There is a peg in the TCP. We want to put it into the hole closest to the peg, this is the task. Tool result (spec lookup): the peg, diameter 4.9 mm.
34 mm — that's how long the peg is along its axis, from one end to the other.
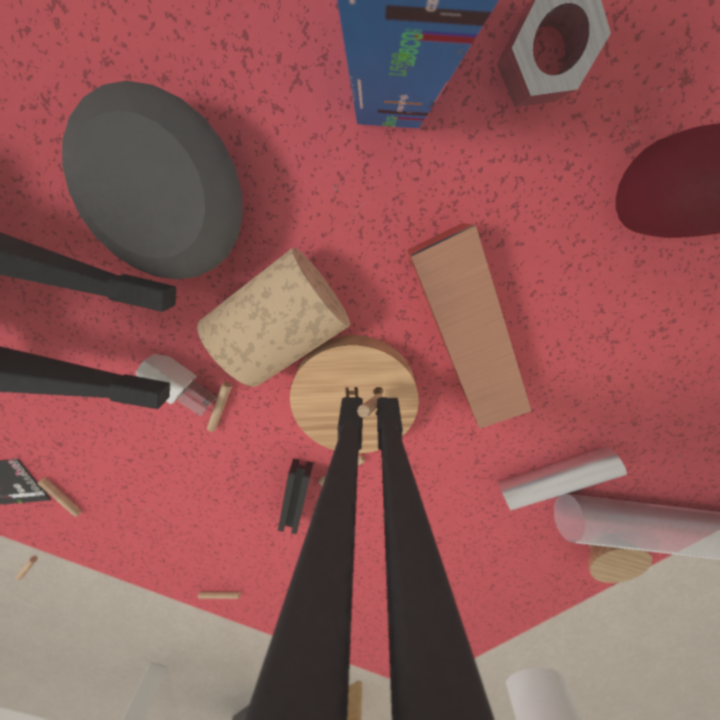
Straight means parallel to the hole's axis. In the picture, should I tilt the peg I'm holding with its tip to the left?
Yes
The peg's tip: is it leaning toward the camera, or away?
away
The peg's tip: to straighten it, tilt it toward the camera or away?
Toward, by 25°.
